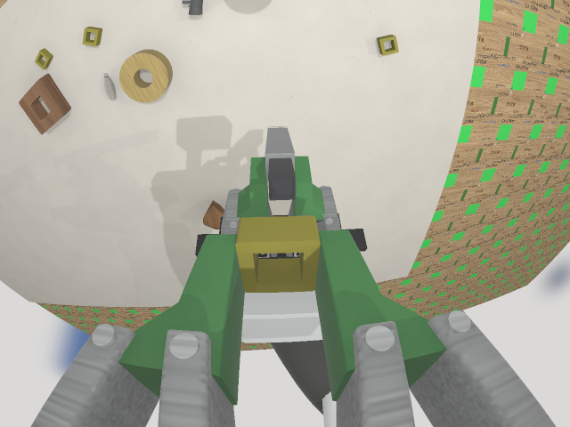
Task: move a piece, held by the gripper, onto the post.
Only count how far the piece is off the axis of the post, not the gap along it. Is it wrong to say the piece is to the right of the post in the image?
Yes

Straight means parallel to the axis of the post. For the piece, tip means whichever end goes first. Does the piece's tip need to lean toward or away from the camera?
It needs to lean away from the camera.

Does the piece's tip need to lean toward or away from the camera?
It needs to lean away from the camera.
